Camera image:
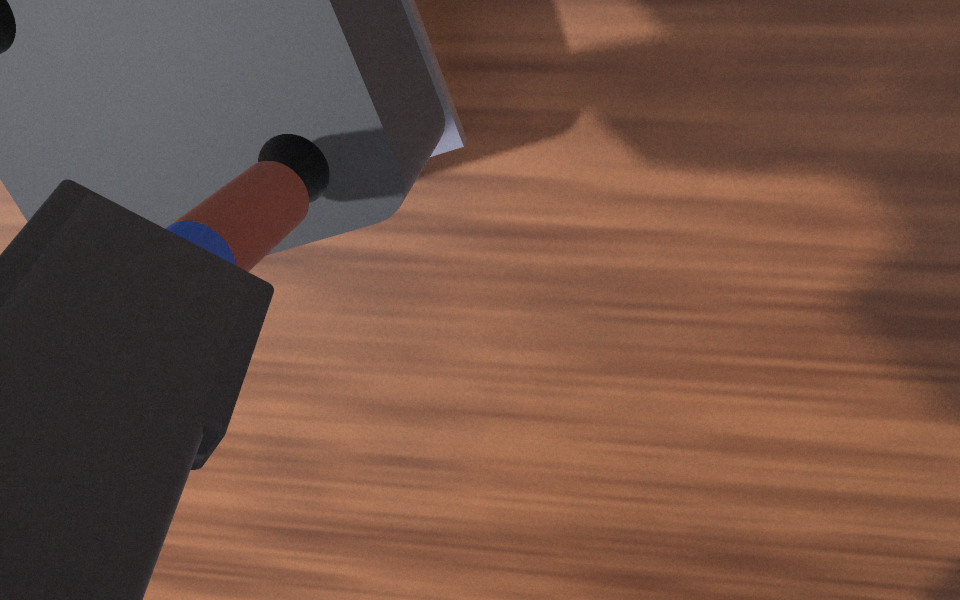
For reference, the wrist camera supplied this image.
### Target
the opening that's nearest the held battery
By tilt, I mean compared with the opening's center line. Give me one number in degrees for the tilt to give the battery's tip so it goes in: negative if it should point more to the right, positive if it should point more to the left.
+5°
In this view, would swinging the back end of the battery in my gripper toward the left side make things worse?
Yes
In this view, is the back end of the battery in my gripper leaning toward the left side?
Yes
